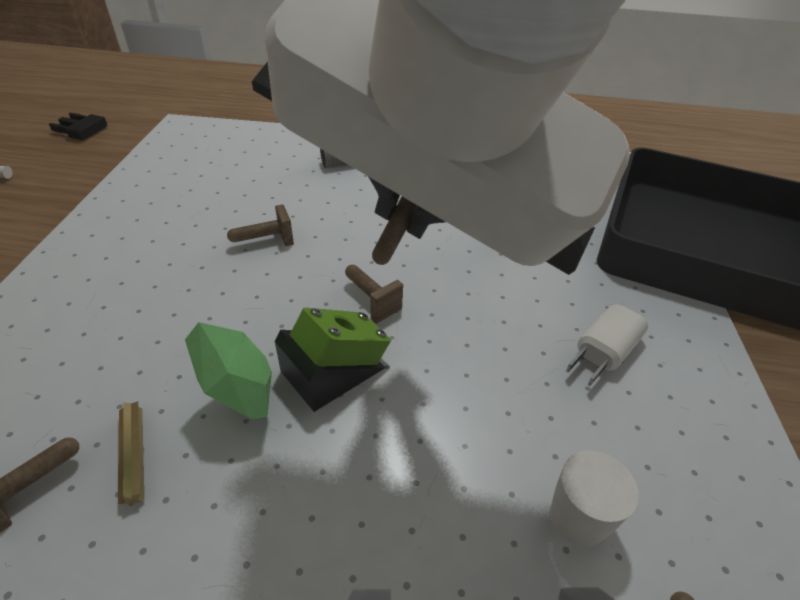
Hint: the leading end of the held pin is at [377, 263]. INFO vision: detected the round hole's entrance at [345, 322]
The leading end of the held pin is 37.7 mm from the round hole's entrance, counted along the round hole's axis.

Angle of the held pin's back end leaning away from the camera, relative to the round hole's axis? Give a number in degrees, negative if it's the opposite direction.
0
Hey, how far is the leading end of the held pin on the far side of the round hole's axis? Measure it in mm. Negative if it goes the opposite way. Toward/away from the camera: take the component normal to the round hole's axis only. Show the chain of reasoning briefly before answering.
Tip at [377, 263], round hole at [345, 322]
Gap along the axis ≈ 37.7 mm
Pushed straight in, it lands at [341, 328]
Its miss has a component of 7.4 px closer to the camera
Scale that way ≈ 0.76 px/mm
Offset = 7.4 / 0.76 = 9.7 mm
=> -9.7
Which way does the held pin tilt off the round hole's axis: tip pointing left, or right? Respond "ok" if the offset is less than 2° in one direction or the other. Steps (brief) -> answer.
Tip at [377, 263]
30 mm back along its center line: [407, 206]
If it were straight, that would be at [408, 207]
The difference has a component of 0.7 px left
At about 2.21 px/mm, that's 0.7 / 2.21 = 0.3 mm
Its back end leans asin(0.3 / 30) = 1° that way, so its tip points right
=> ok
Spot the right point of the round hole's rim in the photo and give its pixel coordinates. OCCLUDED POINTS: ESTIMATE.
[355, 328]
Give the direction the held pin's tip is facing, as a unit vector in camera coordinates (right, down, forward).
[-0.47, 0.84, 0.28]
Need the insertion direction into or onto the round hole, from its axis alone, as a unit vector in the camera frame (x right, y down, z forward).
[-0.48, 0.83, 0.29]
